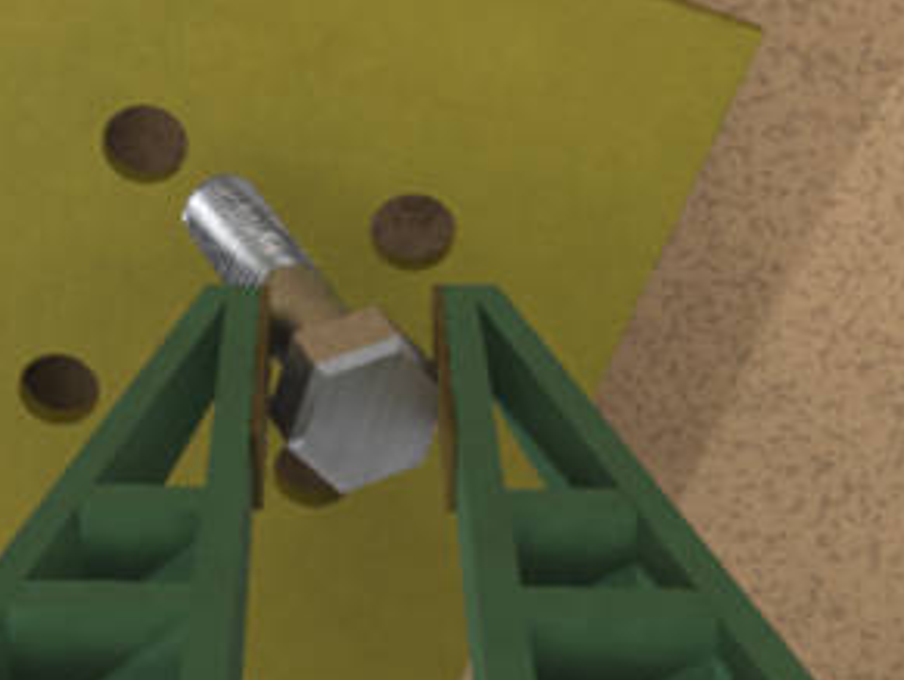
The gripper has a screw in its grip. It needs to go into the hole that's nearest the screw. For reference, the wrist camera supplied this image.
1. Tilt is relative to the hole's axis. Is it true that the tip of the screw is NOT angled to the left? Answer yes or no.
no

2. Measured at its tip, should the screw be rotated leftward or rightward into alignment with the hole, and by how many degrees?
Rightward, 21°

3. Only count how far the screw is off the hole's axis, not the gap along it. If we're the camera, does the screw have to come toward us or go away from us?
away from us

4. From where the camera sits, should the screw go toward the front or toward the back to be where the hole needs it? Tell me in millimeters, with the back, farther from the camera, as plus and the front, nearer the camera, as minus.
+2.8 mm

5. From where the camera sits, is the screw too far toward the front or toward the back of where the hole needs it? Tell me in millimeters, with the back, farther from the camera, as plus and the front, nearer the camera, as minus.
-2.8 mm

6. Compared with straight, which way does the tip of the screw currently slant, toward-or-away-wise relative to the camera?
Away from the camera

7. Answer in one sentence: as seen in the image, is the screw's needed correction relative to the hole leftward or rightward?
Its needed correction is leftward.

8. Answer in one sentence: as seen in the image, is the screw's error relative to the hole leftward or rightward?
Its error is rightward.
